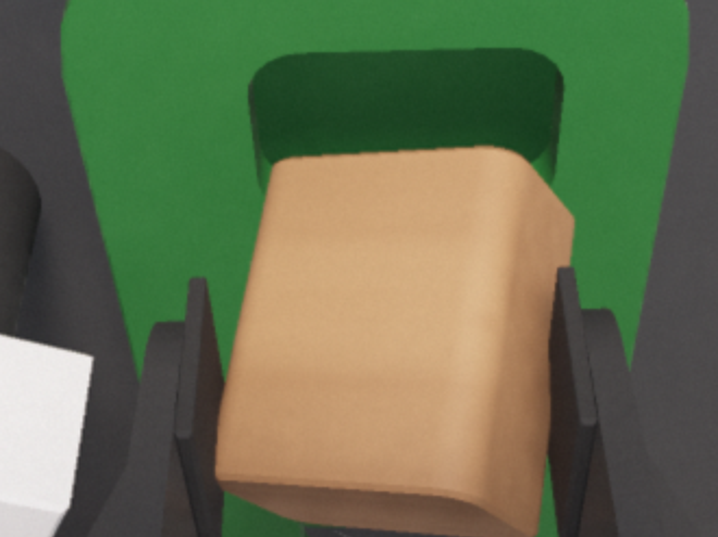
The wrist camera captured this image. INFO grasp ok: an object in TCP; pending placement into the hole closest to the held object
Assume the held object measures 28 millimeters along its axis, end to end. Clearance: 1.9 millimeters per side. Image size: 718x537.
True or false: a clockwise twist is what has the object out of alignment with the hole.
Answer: False
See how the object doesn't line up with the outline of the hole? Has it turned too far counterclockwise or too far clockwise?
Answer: counterclockwise
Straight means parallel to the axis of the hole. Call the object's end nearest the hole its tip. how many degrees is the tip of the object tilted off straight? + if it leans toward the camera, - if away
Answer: +20°
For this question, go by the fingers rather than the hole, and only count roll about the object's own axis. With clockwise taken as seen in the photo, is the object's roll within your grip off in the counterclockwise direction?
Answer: Yes
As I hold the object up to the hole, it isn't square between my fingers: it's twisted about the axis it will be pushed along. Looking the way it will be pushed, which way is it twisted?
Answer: Counterclockwise
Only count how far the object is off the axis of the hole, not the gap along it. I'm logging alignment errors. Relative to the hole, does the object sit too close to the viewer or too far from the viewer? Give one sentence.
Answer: It sits too far from the viewer.
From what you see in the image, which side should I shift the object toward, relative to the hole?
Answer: The left
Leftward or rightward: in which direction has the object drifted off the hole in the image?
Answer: Rightward
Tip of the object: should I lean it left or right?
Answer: Left.
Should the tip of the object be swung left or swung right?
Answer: It should be swung left.
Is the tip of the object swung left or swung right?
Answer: It's swung right.
